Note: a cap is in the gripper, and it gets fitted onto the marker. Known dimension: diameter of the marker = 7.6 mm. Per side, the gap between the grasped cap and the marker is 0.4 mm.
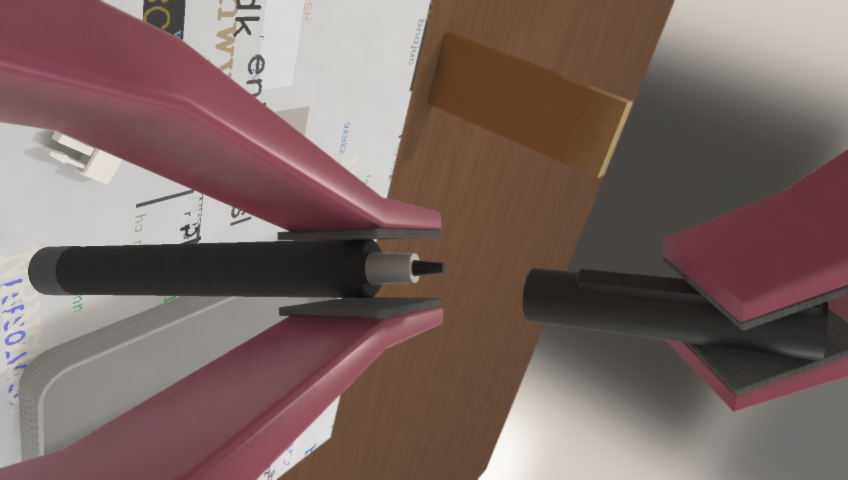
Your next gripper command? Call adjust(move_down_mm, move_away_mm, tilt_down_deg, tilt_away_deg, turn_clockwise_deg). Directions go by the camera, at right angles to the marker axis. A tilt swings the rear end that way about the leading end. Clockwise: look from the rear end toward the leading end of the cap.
adjust(-5.8, -2.3, -6, 4, 0)
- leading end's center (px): (530, 294)
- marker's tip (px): (444, 267)
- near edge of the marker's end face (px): (442, 267)
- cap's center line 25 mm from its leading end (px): (650, 308)
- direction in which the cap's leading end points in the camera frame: [-0.89, -0.08, 0.44]
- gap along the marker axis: 19.2 mm
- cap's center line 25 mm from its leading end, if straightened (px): (651, 295)
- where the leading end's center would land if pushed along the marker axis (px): (447, 293)
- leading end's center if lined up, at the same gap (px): (527, 267)
